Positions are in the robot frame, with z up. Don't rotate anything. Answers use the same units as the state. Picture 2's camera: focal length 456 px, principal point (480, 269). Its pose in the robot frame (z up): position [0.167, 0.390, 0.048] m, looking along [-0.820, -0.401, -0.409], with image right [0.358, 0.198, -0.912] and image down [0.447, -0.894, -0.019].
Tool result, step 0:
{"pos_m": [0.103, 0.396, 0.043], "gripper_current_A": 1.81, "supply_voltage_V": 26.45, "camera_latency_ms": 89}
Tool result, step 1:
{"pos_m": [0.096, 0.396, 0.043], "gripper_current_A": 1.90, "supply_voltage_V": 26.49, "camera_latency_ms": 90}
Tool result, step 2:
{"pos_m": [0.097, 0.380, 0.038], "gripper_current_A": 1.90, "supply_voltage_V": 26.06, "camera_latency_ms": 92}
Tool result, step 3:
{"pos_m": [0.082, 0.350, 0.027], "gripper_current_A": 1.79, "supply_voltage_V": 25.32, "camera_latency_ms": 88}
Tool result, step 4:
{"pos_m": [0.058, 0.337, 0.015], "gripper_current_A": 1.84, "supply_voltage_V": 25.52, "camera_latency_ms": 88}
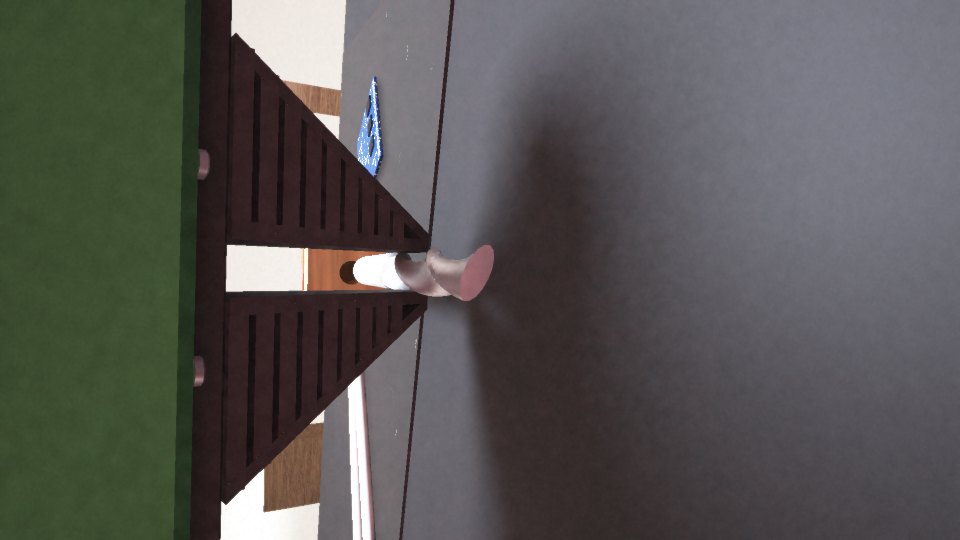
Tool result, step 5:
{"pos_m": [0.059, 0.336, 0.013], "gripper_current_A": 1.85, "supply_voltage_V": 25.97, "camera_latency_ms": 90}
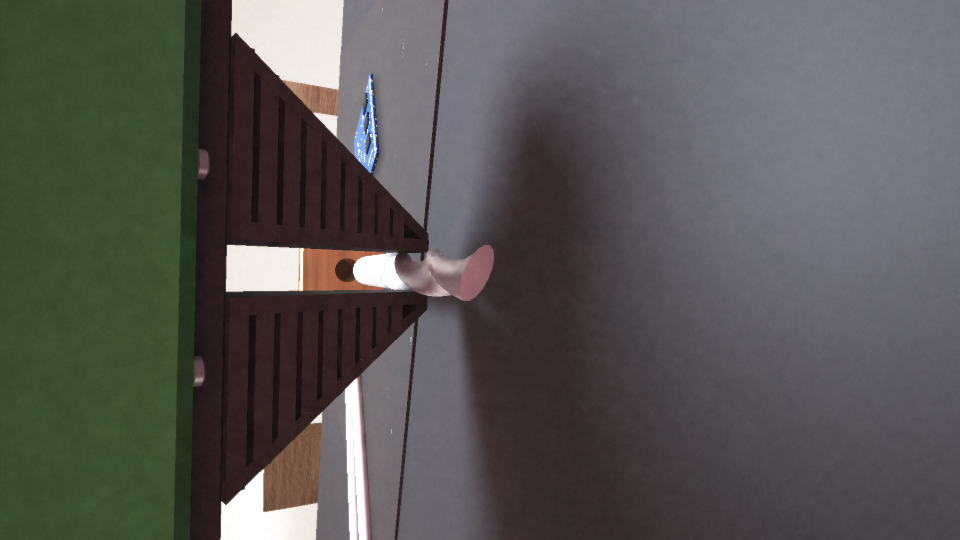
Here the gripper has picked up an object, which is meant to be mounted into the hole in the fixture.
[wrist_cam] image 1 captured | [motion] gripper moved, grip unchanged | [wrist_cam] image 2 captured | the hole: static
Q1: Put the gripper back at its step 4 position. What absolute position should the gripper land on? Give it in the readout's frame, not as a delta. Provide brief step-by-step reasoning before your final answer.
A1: Now at [0.059, 0.336, 0.013]
Move by [-0.001, 0.001, 0.002]
x: 0.059 - 0.001 = 0.058
y: 0.336 + 0.001 = 0.337
z: 0.013 + 0.002 = 0.015
Final answer: [0.058, 0.337, 0.015]

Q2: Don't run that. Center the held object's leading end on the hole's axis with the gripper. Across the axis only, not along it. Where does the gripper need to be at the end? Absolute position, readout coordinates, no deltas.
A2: [0.059, 0.336, 0.015]
